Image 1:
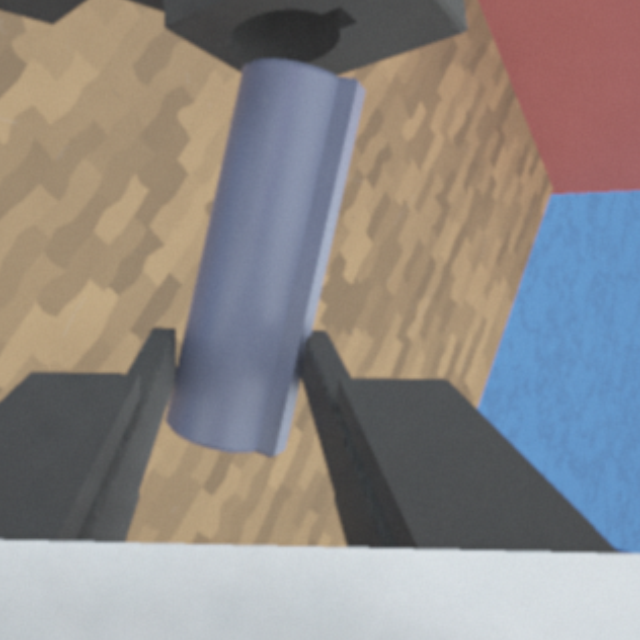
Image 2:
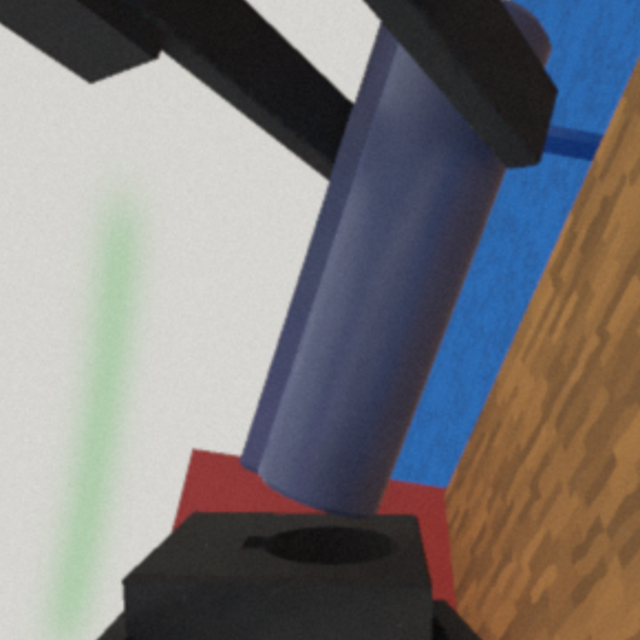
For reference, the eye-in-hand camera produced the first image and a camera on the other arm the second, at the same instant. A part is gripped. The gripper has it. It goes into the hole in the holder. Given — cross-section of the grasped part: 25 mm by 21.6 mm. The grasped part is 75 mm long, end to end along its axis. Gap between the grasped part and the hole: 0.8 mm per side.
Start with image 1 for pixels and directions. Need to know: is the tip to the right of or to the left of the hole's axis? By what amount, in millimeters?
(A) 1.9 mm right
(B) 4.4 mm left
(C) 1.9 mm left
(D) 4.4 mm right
A
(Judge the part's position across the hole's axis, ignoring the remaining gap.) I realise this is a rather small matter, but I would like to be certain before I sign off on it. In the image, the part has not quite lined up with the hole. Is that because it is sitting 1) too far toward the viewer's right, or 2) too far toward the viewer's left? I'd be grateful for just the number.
1
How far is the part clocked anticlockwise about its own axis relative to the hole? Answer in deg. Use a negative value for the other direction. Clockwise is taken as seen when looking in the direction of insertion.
-12
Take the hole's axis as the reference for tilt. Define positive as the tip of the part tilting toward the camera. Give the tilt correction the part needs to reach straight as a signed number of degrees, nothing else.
-11
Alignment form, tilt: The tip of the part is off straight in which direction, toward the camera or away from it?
The tip is off straight by 11° toward the camera.
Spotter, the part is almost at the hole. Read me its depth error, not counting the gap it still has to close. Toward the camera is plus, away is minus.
+1.2 mm
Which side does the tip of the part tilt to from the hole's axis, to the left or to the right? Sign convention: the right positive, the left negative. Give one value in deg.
+16
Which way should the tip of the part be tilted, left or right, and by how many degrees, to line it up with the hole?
Left, 16 degrees
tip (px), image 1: (295, 75)
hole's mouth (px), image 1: (283, 40)
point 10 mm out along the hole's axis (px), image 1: (286, 85)
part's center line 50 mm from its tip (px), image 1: (242, 315)
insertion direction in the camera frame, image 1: [-0.03, -0.98, 0.21]
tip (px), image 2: (316, 495)
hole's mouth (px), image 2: (329, 543)
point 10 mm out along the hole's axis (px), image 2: (329, 487)
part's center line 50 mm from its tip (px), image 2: (421, 197)
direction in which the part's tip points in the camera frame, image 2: [-0.32, 0.92, 0.23]
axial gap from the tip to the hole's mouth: 8.6 mm
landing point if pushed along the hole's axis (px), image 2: (316, 543)
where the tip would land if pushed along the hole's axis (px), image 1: (293, 36)
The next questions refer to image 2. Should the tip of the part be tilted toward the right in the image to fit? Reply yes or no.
yes
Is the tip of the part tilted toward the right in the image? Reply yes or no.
no
